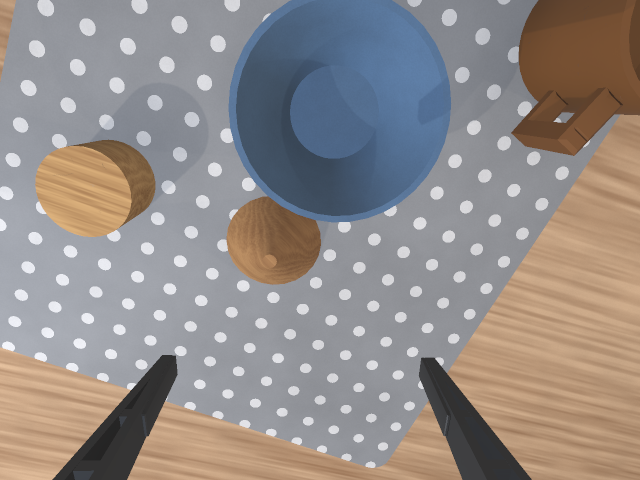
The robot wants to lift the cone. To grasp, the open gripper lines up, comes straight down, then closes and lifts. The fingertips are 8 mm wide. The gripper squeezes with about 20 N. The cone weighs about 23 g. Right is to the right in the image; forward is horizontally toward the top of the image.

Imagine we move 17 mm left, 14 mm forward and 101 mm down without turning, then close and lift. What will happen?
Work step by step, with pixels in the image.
Open fingertips: (197, 236) and (345, 239)
Their height above the table: 23 mm
Way in: clear.
The fingers overlap it by 7 mm from their tips.
They meet a corner or a slope.
That's too steep for friction to hold.
Answer: It slips out of the fingers as they lift.
